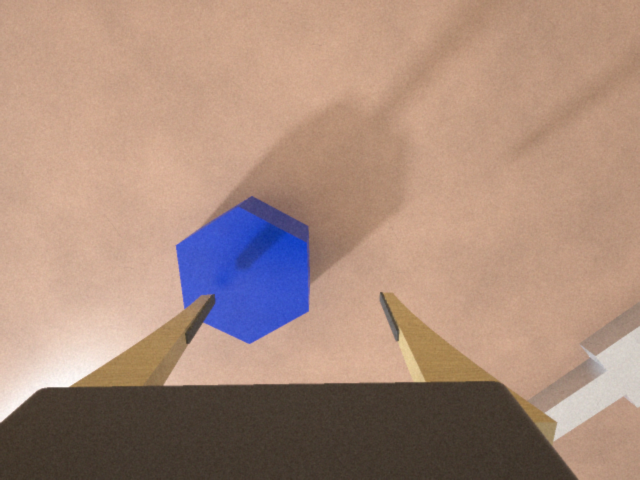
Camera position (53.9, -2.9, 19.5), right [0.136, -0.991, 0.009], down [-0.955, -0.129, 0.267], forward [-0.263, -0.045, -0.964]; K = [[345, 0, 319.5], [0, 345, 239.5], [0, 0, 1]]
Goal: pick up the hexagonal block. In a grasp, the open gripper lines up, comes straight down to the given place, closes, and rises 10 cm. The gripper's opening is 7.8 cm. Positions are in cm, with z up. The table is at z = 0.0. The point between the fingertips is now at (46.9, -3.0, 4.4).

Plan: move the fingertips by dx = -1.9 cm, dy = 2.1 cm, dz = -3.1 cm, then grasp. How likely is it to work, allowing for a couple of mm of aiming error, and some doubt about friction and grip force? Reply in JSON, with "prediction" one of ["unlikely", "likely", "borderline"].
{"prediction": "borderline"}
